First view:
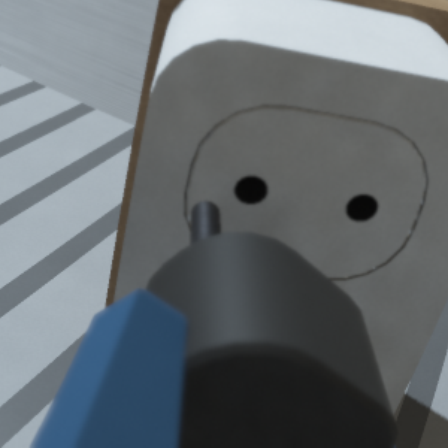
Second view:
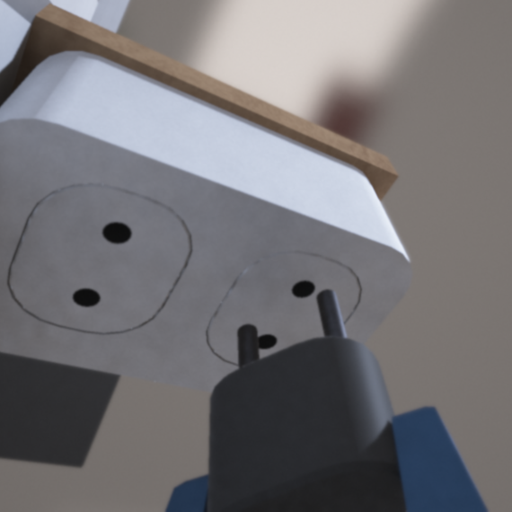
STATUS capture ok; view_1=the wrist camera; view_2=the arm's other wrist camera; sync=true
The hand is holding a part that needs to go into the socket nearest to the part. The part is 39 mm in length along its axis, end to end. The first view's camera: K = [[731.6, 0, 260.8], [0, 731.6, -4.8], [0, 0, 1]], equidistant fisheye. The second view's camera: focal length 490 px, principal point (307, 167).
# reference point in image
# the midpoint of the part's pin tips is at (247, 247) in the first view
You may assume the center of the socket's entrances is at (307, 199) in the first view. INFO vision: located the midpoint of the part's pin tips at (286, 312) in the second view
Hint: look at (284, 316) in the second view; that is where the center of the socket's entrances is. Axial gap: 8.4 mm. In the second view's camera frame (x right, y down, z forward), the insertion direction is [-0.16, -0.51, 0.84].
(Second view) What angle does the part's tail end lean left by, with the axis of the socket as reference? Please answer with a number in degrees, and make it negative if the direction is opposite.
1
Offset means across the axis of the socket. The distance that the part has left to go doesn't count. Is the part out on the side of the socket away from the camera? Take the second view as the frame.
No
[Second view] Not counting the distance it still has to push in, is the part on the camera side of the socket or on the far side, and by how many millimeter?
On the camera side, 10.6 mm.
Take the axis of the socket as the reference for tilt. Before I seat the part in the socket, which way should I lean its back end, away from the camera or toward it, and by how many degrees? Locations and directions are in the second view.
Toward the camera, by 2 degrees.
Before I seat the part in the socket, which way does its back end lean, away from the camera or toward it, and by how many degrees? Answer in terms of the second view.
Away from the camera, by 2 degrees.
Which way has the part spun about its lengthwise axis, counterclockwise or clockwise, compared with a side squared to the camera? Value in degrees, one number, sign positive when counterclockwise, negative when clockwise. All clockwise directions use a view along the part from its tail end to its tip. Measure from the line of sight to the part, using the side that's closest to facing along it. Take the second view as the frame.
21
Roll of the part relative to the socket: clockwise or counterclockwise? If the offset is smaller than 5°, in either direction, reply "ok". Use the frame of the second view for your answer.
Clockwise
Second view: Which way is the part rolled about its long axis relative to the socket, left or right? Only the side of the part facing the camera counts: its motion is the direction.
Right
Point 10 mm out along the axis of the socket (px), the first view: (313, 232)
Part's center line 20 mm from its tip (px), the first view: (257, 331)
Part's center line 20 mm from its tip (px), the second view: (298, 398)
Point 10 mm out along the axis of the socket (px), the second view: (289, 350)
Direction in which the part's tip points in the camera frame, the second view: [-0.15, -0.54, 0.83]
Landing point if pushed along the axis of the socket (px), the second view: (281, 284)
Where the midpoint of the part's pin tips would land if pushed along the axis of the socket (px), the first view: (246, 218)
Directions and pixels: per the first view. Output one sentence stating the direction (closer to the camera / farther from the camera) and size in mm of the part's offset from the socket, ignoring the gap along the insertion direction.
The part is 2.4 mm farther from the camera.
